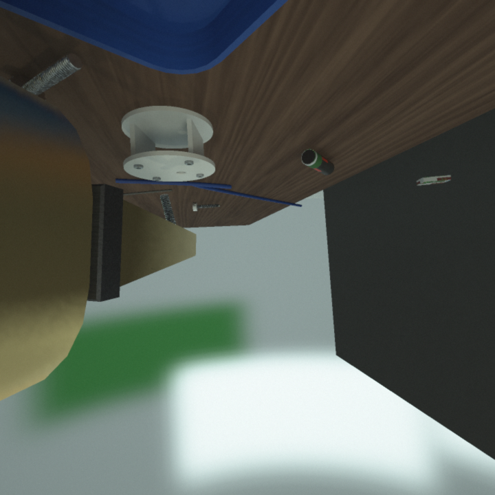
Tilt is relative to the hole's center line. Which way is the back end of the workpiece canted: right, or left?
It's canted right.
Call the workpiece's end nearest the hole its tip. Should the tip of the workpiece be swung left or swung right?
It should be swung right.
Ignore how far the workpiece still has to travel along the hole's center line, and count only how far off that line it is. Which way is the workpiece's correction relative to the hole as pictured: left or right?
Right
